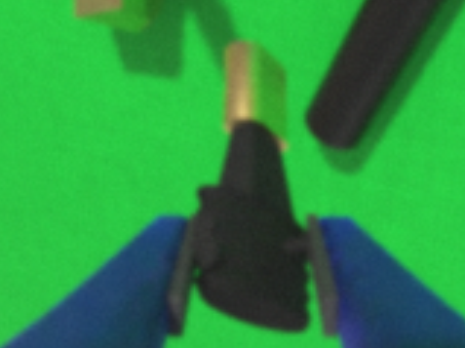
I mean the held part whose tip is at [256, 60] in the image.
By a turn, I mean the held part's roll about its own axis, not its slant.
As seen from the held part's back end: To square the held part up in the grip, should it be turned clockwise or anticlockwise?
Clockwise
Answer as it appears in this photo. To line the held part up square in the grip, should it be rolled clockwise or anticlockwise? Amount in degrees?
Clockwise, 26°
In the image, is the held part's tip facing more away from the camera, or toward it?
Away
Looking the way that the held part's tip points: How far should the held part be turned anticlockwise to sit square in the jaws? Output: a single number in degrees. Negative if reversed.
-26
